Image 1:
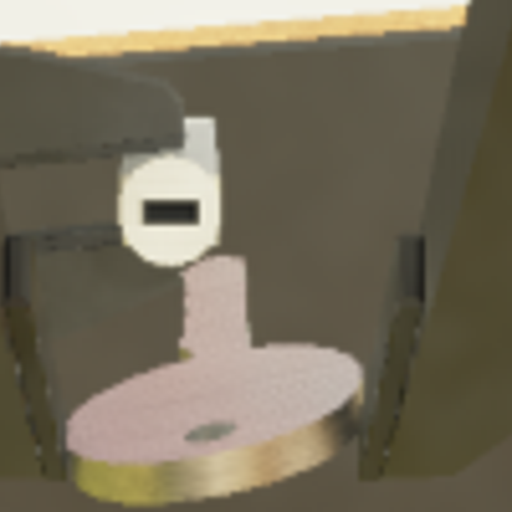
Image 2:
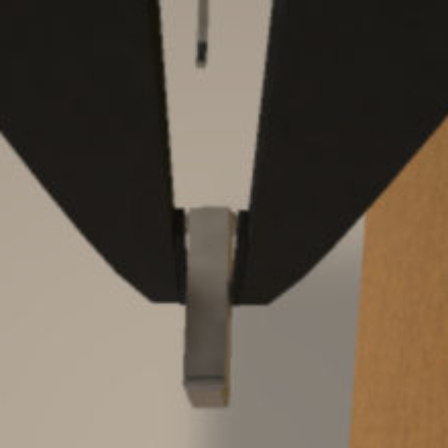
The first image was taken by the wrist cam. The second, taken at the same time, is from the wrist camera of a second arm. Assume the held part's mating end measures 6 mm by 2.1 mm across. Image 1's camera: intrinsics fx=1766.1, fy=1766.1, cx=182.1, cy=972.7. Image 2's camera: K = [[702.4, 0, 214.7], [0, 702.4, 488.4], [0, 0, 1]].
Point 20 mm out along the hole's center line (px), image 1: [170, 255]
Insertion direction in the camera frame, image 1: [-0.01, -0.59, 0.81]
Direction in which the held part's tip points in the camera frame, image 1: [0.02, -0.59, 0.81]

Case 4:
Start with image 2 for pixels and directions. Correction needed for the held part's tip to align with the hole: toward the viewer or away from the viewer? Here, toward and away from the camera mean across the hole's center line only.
Toward
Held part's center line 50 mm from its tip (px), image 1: [214, 445]
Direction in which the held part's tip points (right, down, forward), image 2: [-0.03, 0.98, -0.19]
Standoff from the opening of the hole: 41.3 mm
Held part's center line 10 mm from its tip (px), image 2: [202, 25]
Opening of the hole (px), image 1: [170, 211]
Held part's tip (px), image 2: [201, 65]
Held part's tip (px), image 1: [214, 268]
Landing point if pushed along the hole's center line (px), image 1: [207, 175]

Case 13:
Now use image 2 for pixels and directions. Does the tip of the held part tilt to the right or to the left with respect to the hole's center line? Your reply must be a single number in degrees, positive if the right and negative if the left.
0

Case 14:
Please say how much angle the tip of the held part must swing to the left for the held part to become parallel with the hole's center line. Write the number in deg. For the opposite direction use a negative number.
0
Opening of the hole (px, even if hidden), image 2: [212, 224]
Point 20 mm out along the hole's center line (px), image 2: [215, 136]
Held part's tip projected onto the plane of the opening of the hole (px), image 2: [194, 237]

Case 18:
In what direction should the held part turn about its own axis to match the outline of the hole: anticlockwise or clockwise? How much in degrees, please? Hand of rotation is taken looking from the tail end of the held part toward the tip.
Clockwise, 11°

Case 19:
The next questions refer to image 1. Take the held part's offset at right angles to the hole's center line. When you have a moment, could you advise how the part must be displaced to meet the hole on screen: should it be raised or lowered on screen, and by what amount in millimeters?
Lowered, 4.0 mm
